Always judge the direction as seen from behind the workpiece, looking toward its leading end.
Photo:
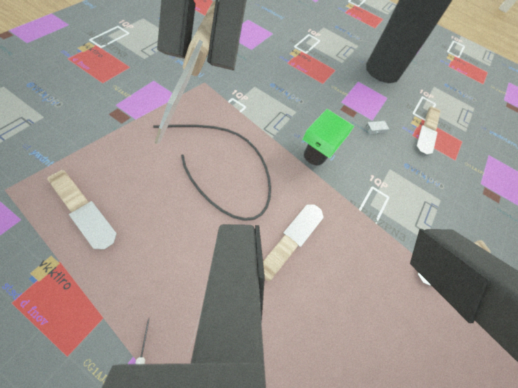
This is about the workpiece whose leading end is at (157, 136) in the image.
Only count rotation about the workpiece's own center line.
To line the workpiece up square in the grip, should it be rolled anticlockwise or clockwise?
clockwise

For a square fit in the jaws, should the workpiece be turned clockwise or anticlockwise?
clockwise
